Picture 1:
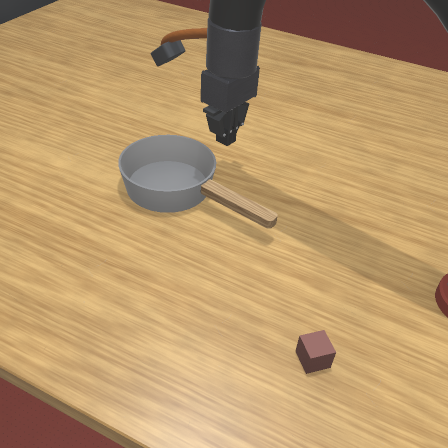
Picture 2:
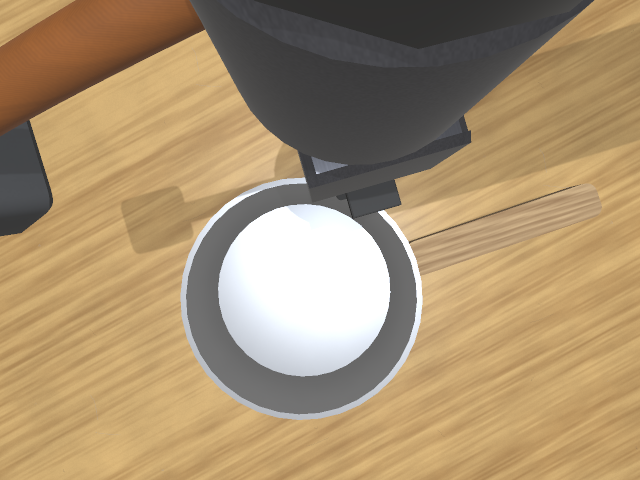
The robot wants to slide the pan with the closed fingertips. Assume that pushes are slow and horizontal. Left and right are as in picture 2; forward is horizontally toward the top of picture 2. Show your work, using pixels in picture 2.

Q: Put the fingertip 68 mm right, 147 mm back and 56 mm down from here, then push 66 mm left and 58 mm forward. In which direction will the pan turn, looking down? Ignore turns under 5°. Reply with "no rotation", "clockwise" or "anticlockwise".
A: Center of mass: (315, 288)
Path: (430, 369) to (337, 286)
Looking along the push, its line passes 11 mm right of the center of mass.
Pushing on the right turns it counterclockwise.
Answer: anticlockwise
